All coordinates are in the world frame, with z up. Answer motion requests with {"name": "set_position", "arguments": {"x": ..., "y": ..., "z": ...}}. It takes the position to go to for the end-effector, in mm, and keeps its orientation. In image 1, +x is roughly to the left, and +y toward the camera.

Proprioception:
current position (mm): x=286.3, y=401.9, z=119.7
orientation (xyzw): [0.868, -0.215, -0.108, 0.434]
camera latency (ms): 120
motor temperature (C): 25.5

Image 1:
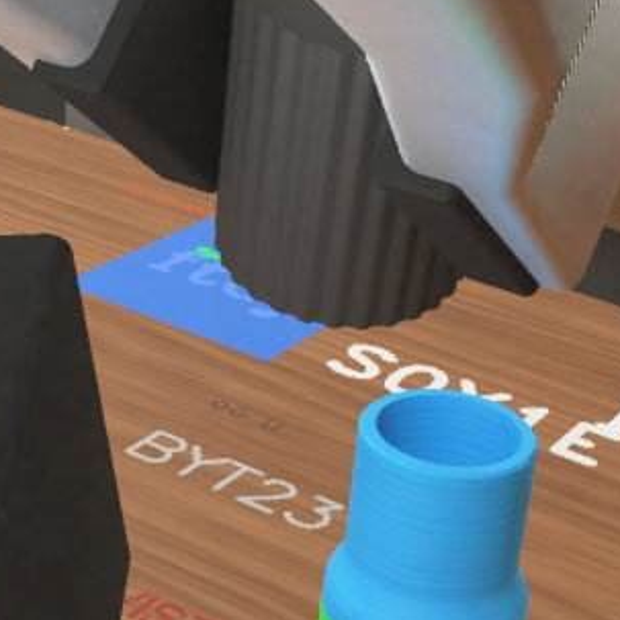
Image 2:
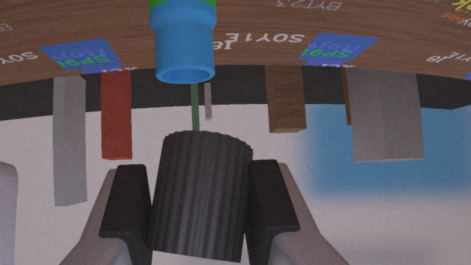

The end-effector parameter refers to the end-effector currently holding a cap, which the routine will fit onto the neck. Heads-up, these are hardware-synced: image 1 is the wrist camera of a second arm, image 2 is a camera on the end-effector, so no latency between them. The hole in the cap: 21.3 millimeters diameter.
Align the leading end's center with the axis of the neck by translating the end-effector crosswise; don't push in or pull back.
{"name": "set_position", "arguments": {"x": 272.1, "y": 388.0, "z": 119.7}}
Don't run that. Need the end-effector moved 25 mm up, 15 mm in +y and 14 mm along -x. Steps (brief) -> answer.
Now at x=286.3, y=401.9, z=119.7
Move by x=-14.0, y=15.0, z=25.0
x: 286.3 - 14.0 = 272.3
y: 401.9 + 15.0 = 416.9
z: 119.7 + 25.0 = 144.7
So: {"name": "set_position", "arguments": {"x": 272.3, "y": 416.9, "z": 144.7}}
